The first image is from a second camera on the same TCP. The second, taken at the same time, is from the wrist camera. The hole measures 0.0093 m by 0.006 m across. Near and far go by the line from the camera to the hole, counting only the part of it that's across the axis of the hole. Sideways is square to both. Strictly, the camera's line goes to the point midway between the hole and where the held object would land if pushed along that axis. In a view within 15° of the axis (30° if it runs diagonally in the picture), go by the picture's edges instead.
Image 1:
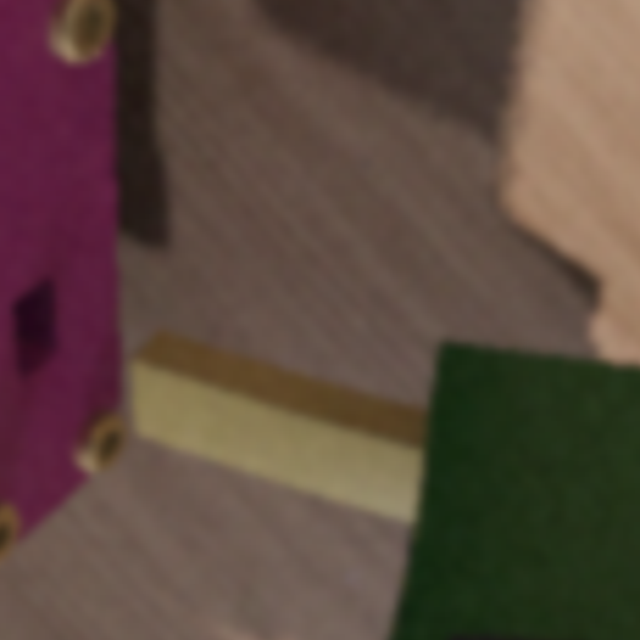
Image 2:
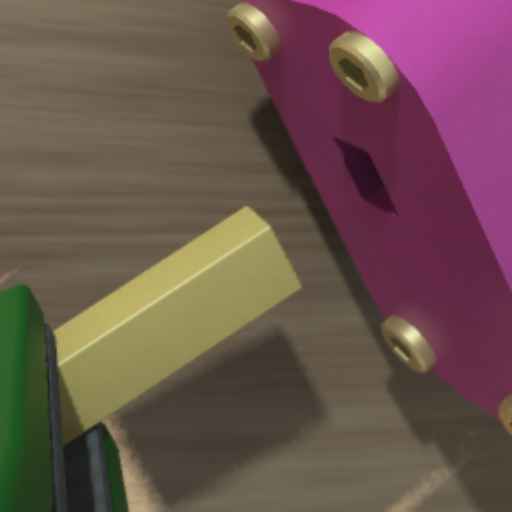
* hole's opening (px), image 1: [36, 328]
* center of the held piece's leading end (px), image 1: [146, 380]
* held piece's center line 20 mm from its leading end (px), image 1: [355, 447]
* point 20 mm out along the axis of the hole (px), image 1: [210, 411]
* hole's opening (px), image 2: [365, 176]
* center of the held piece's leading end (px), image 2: [275, 245]
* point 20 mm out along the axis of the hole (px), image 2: [226, 285]
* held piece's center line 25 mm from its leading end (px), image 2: [79, 373]
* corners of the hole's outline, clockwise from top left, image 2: [330, 135], [368, 151], [400, 219], [362, 199]
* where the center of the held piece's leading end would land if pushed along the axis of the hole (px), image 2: [363, 176]
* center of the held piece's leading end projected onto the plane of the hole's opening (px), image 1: [37, 327]

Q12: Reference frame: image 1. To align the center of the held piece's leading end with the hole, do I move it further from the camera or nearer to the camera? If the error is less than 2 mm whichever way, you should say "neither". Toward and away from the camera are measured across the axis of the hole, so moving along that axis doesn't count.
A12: neither

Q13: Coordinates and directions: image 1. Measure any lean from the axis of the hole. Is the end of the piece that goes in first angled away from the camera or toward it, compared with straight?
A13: toward

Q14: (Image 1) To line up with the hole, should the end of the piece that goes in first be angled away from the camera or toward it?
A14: away

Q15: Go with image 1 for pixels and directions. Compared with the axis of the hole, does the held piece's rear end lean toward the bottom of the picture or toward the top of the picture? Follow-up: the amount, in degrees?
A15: up, 5 degrees

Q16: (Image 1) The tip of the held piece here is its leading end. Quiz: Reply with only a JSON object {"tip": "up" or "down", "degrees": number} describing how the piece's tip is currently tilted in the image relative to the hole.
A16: {"tip": "down", "degrees": 5}

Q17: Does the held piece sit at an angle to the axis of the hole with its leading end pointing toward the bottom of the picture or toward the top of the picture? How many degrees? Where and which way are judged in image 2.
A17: down, 4 degrees

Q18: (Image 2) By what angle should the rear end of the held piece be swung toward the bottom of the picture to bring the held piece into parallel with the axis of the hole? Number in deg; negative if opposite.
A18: 4
